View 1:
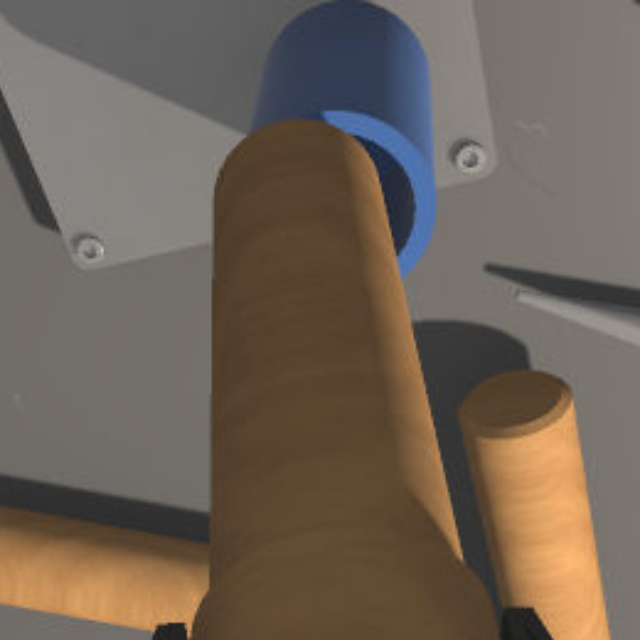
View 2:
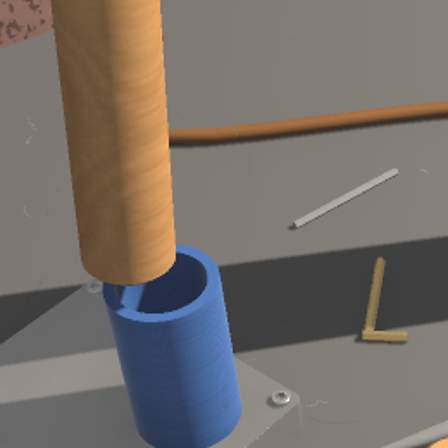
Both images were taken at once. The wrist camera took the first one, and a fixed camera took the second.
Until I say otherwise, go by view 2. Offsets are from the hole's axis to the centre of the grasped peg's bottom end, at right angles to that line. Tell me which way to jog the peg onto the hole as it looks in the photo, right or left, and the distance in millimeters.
Right, 8 millimeters
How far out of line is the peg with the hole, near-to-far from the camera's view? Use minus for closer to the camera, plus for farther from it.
+4 mm
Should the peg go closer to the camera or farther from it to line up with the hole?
Closer
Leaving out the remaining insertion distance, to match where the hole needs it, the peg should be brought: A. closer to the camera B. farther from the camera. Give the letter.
A
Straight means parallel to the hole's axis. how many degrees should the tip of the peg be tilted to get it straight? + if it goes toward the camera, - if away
-2°
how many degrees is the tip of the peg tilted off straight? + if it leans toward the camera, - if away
+2°
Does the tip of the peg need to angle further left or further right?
Further right
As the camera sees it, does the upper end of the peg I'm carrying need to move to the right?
No
